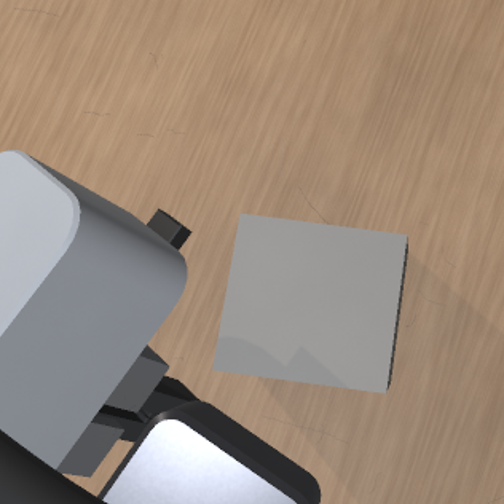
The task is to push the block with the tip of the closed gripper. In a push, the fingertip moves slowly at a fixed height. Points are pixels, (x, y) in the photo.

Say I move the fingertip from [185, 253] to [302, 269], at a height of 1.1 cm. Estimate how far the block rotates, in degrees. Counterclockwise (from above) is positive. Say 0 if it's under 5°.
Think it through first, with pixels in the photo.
In the photo, it goes mostly right.
The center of mass is at [320, 304]. Projected to the push's height, it's at [325, 305].
The push's line passes above the center of mass.
Pushing right, above the center of mass, turns it clockwise.
Answer: -26
